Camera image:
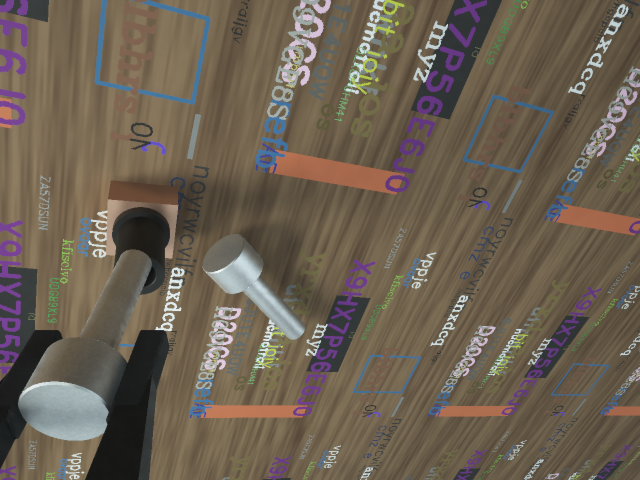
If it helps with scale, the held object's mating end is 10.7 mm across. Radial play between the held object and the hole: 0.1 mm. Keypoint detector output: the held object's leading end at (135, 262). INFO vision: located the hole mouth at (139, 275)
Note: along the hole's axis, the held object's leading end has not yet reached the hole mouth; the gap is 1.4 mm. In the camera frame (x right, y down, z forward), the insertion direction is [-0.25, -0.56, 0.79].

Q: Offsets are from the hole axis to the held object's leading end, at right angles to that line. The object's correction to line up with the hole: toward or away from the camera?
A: Away

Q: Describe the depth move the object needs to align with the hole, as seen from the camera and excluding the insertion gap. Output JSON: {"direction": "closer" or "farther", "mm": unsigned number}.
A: {"direction": "farther", "mm": 6.7}

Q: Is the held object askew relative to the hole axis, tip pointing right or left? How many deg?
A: right, 13°

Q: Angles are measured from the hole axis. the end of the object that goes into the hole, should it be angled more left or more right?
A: left
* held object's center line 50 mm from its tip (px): (83, 375)
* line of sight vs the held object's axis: 40°
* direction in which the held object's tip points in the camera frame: [-0.02, -0.56, 0.83]
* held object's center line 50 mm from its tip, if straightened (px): (128, 373)
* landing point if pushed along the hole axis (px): (135, 260)
